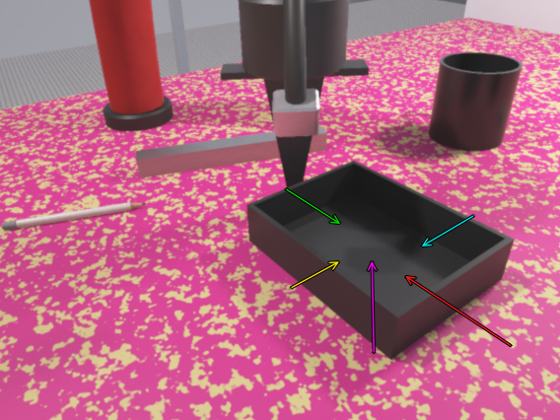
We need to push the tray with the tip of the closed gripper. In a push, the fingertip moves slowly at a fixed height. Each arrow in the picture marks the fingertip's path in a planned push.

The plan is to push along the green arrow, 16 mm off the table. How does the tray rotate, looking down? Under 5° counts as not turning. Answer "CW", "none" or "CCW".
none
